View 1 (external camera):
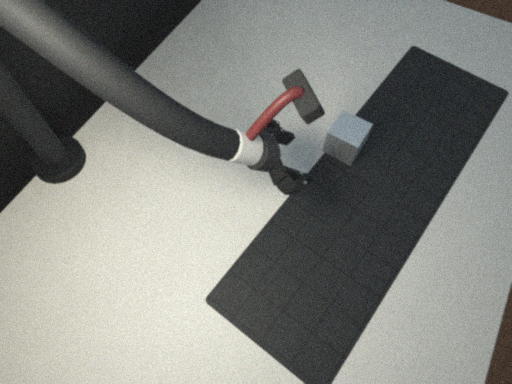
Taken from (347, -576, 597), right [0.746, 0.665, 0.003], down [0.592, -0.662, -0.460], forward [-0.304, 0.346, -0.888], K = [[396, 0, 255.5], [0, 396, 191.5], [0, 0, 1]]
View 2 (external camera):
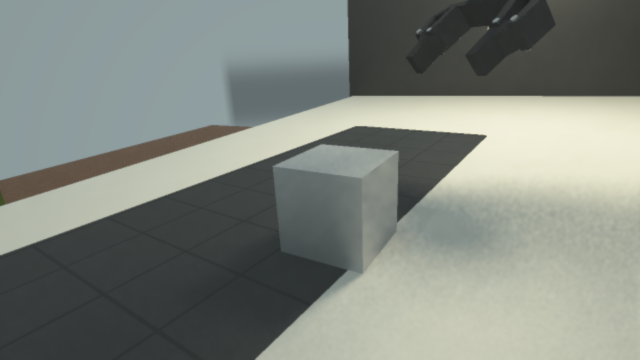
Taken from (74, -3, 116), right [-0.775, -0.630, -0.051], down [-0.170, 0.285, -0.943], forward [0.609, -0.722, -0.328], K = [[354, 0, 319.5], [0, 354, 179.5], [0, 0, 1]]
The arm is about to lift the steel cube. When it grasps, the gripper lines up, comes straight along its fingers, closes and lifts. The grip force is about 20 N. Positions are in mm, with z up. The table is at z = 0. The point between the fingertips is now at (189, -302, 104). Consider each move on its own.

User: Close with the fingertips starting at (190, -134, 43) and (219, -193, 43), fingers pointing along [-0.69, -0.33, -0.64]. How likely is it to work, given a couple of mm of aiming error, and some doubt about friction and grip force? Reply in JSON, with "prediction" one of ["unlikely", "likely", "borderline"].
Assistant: {"prediction": "unlikely"}

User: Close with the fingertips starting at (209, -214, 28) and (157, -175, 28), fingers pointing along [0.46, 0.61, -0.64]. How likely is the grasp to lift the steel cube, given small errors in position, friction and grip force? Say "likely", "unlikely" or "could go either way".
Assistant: unlikely

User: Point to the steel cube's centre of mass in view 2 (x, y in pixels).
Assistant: (339, 201)

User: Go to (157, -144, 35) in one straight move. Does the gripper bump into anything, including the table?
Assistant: Yes.

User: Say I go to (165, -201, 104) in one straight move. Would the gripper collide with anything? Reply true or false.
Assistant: false
